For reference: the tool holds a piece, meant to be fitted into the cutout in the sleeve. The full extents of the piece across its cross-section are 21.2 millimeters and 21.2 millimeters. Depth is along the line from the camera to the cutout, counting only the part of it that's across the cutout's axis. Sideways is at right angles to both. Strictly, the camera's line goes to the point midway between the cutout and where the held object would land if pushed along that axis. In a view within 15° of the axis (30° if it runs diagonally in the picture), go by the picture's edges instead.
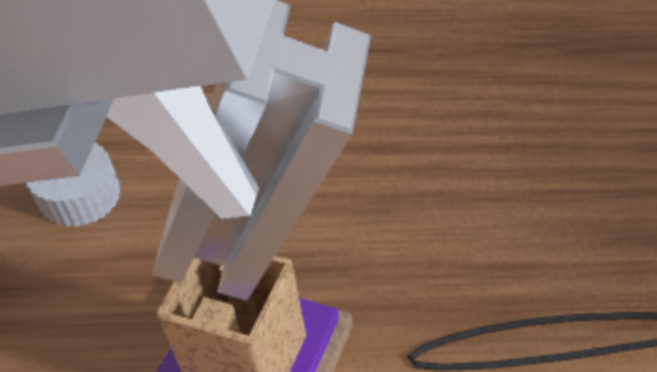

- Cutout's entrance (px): x=225, y=287
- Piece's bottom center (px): x=210, y=247
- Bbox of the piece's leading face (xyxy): [154, 199, 261, 295]
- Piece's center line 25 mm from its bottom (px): x=234, y=197
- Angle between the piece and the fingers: 40.9 deg
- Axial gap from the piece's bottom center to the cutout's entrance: 18.2 mm
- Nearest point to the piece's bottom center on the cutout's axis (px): x=212, y=243
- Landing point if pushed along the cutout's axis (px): x=223, y=290
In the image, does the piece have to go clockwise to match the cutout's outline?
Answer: Yes.
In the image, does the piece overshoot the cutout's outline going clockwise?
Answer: No.
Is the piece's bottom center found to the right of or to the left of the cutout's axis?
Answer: Left
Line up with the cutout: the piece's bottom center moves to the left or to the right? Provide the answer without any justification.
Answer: Right
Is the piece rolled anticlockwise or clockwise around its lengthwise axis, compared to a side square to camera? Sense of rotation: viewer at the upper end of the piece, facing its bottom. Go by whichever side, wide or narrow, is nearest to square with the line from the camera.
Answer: Anticlockwise
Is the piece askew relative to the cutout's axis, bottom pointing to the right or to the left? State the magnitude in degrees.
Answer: 17.7 deg left
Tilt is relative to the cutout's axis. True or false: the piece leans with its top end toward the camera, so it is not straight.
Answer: True
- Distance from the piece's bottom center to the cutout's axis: 1.0 mm
